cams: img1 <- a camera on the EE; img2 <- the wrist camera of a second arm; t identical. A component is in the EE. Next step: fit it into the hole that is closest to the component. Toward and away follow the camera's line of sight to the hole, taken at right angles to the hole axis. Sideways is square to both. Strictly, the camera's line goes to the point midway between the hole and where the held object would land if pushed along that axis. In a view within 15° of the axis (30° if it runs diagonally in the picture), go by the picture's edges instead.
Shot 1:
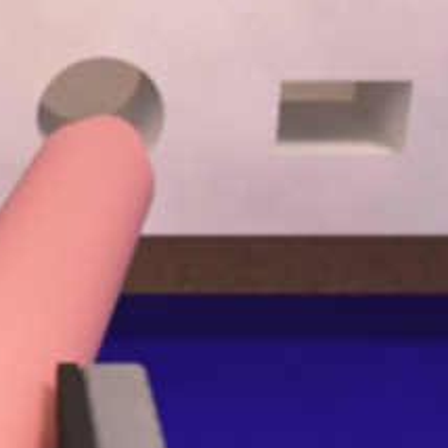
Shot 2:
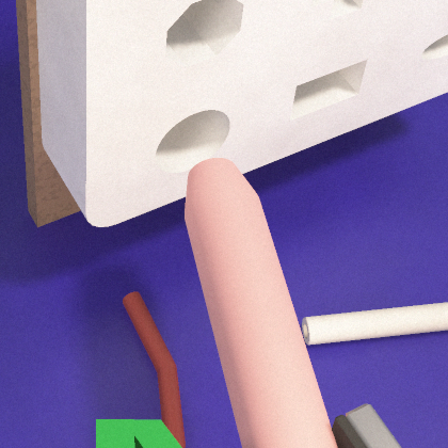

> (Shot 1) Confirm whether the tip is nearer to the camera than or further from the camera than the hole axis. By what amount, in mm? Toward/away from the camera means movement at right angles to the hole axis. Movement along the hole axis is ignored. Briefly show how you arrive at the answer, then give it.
Shot 1: tip at (107, 151), hole at (100, 117)
Shot 2: tip at (212, 173), hole at (193, 141)
Let g be the gap along the axis, d the offset away from shot 1's camera, and s the offset to the right in shot 1
s ≈ -0.6 mm
In shot 1 it looks 6.0 mm out along the axis: 0.39 g + 0.92 d = 6.0
In shot 2 it looks 10.0 mm out along the axis: 0.84 g + 0.54 d + 0.08 s = 10.0
Solving: g = 10.7 mm, d = 2.0 mm
Final answer: 2.0 mm further
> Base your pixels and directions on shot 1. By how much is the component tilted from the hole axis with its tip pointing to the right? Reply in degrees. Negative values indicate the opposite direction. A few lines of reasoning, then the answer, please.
Tip at (107, 151)
50 mm back along its center line: (36, 293)
If it were straight, that would be at (154, 304)
The difference has a component of 109.8 px to the left
At about 7.53 px/mm, that's 109.8 / 7.53 = 14.6 mm
Its tail end leans asin(14.6 / 50) = 17° that way, so its tip points to the right
Final answer: 17
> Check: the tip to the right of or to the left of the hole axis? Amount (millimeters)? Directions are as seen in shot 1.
0.6 mm left
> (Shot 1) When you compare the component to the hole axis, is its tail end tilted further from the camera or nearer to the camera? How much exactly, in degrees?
6° nearer
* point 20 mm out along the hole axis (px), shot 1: (114, 162)
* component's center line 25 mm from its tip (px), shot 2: (233, 249)
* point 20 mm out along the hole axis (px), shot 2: (230, 193)
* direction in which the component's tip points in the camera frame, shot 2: [-0.15, -0.70, 0.70]
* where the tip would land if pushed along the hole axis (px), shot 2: (192, 147)
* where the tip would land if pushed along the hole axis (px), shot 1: (100, 128)
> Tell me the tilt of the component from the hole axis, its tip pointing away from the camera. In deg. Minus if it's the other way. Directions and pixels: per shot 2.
8
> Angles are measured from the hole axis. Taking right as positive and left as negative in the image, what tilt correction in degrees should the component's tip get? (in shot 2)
-16°
